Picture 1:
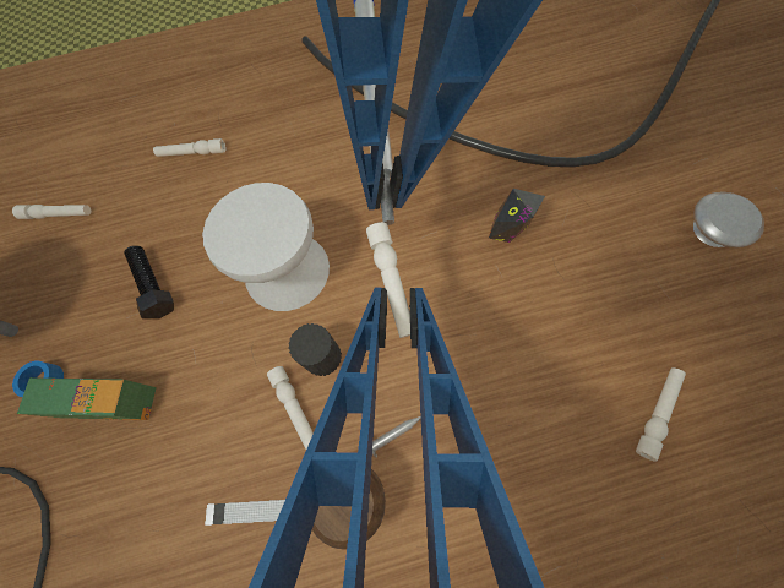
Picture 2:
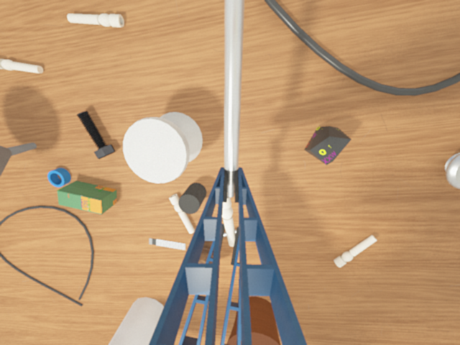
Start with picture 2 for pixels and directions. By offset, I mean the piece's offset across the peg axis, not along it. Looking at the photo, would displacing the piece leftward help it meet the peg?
No

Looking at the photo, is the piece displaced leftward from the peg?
Yes

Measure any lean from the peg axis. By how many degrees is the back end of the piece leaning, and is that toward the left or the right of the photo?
9°, toward the right.

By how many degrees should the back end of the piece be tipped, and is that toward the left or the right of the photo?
9°, toward the left.
